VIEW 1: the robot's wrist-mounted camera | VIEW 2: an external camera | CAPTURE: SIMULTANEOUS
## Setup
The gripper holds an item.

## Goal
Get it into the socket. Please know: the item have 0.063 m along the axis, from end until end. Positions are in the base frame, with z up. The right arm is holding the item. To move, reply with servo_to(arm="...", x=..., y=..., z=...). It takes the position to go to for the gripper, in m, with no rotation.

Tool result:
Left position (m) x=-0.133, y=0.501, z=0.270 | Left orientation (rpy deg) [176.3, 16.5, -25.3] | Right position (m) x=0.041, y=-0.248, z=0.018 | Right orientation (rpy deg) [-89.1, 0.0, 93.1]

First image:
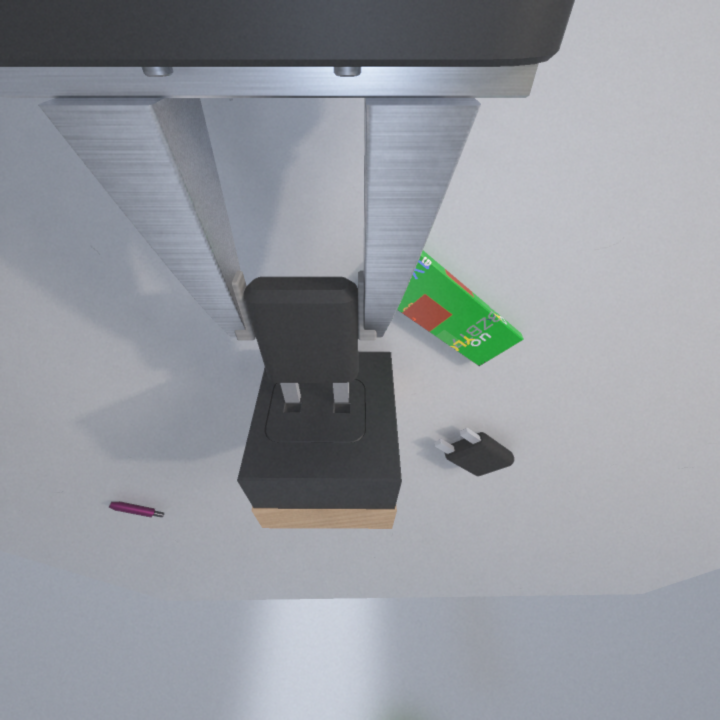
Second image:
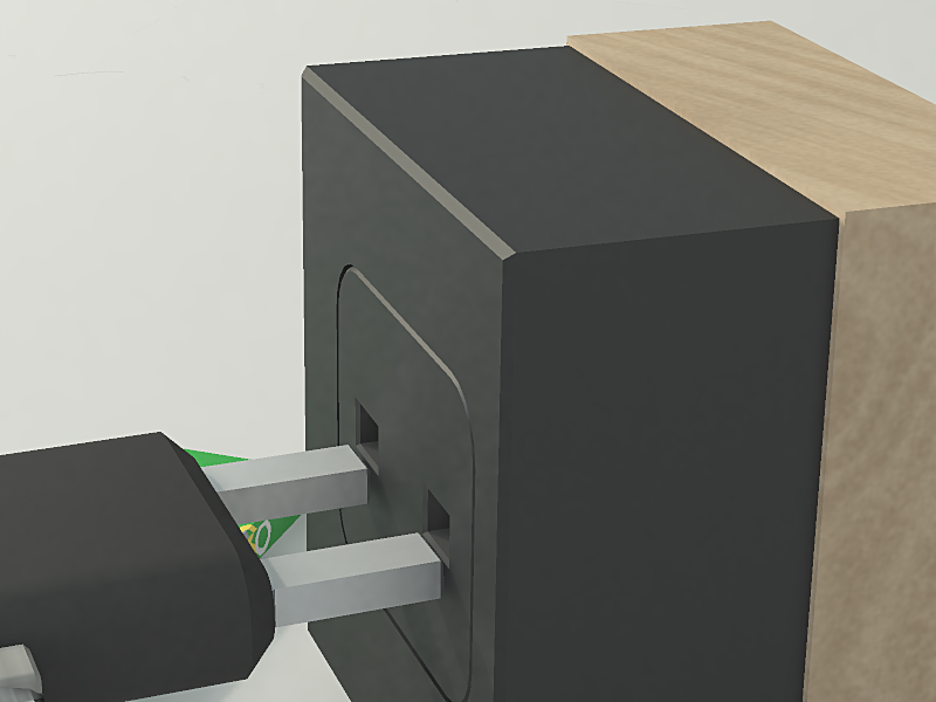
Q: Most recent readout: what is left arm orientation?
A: [176.3, 16.5, -25.3]
